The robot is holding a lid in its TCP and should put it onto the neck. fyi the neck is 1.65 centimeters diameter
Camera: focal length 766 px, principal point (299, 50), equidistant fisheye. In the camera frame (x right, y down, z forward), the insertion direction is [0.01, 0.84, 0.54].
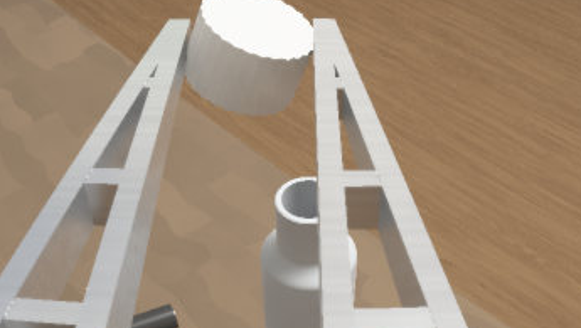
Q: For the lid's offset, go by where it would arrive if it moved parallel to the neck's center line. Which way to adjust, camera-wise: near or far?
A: Far.
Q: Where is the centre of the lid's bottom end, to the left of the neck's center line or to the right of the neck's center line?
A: Left
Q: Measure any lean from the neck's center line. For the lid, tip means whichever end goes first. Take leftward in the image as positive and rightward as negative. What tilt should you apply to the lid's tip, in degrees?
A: -20°
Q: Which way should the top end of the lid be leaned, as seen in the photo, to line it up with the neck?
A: Left
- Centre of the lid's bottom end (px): (238, 77)
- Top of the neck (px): (308, 198)
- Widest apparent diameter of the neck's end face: 68 px
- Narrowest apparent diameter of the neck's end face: 47 px
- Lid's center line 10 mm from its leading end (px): (253, 36)
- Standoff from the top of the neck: 44.5 mm
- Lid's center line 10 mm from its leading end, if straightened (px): (235, 34)
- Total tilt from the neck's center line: 20°
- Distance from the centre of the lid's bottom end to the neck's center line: 18.5 mm
